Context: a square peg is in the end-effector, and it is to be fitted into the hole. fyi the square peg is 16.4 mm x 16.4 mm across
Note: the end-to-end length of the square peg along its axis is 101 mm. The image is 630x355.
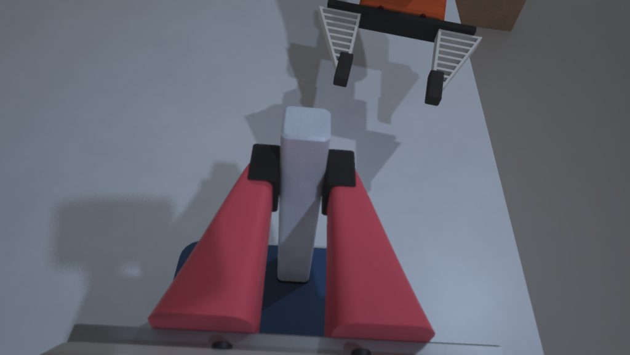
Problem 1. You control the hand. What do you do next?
It's lined up and straight, so guide it straight in.
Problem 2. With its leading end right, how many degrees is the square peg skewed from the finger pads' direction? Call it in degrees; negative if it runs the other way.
0
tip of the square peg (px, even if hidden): (293, 267)
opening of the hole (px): (293, 268)
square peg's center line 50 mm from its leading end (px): (298, 211)
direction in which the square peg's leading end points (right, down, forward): [-0.08, 0.65, 0.75]
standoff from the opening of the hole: 1.4 mm
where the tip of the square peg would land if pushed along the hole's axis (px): (293, 268)
